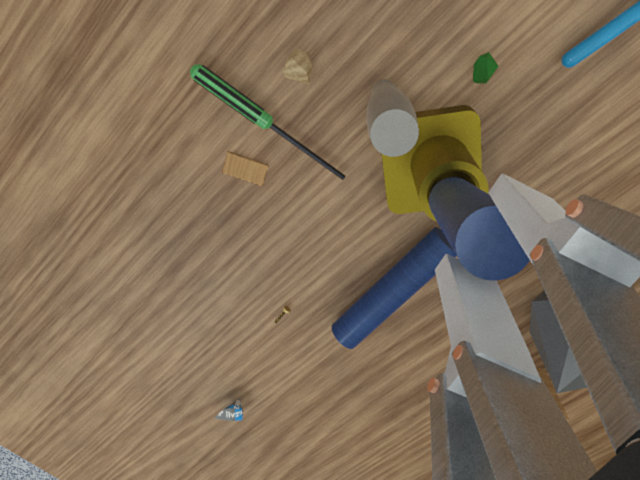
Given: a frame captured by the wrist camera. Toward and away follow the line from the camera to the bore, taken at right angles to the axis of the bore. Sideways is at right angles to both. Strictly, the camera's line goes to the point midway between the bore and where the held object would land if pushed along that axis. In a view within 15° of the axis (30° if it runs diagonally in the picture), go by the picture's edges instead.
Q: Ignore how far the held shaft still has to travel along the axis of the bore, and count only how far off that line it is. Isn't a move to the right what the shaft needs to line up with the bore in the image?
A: Yes
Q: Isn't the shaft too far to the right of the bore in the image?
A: No
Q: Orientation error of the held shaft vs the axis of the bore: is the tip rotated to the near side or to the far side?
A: Far side
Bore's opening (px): [453, 193]
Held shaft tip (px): [452, 200]
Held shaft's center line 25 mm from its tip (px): [458, 206]
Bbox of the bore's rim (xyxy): [430, 172, 476, 214]
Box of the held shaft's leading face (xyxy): [428, 177, 476, 223]
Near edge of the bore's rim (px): [445, 174]
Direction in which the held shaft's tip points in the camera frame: [0.13, -0.20, 0.97]
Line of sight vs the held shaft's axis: 10°
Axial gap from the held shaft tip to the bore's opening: 9.8 mm
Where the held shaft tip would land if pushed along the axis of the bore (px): [449, 194]
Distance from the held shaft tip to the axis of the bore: 2.3 mm
